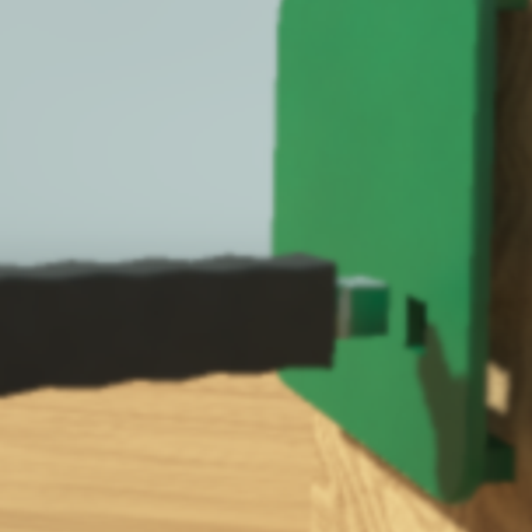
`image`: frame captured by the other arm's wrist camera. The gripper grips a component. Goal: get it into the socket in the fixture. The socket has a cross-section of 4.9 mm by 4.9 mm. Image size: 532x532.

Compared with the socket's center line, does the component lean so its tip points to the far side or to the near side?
far side
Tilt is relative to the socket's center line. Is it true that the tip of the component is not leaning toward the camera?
Yes
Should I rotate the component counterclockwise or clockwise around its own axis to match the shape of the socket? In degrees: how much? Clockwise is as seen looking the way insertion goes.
Can't tell exactly from this view: somewhere between 12° clockwise and 20° counterclockwise. A closer look or another angle would help.
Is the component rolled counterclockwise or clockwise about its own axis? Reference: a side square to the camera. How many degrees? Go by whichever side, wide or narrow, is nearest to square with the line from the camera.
Can't tell exactly from this view: probably between 38° clockwise and 6° clockwise. A closer look or another angle would help.
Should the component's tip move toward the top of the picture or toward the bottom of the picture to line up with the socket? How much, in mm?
1.9 mm down
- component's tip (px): [376, 305]
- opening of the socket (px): [415, 325]
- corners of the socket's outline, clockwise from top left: [406, 294], [426, 302], [425, 358], [404, 347]
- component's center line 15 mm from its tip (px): [222, 315]
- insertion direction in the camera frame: [0.92, 0.02, 0.39]
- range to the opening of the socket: 12.9 cm
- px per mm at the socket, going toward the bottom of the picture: 11.3
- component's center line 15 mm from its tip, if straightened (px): [212, 313]
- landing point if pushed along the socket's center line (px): [414, 304]
